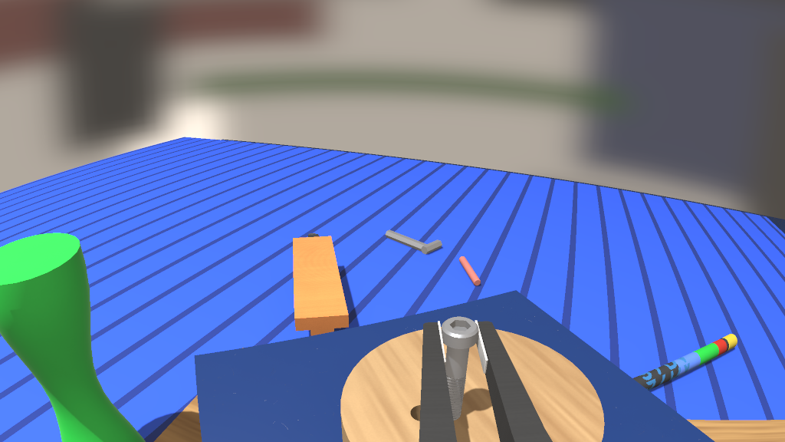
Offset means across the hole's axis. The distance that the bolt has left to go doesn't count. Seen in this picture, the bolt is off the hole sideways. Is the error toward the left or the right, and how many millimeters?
Toward the right, 10.9 mm
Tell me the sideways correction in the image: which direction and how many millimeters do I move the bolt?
Left, 10.9 mm
